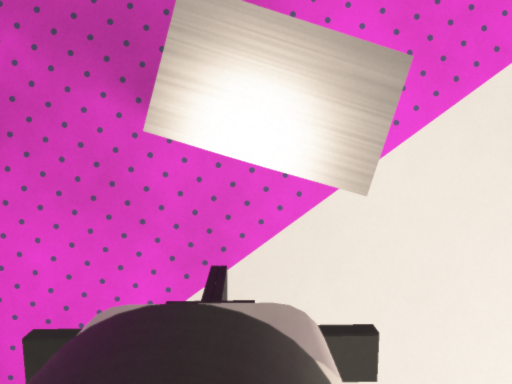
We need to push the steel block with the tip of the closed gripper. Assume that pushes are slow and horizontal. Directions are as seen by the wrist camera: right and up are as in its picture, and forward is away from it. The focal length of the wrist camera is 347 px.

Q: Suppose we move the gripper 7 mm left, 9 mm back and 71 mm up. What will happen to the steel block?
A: It slides, and turns clockwise by about 25° (seen from above).

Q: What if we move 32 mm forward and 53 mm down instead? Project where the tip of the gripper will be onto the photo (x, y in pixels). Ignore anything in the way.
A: (225, 365)

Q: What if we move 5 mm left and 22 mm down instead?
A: (207, 331)

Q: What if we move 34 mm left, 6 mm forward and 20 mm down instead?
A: (147, 322)

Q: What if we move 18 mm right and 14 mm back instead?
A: (261, 291)

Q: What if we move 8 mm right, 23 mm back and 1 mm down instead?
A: (235, 301)
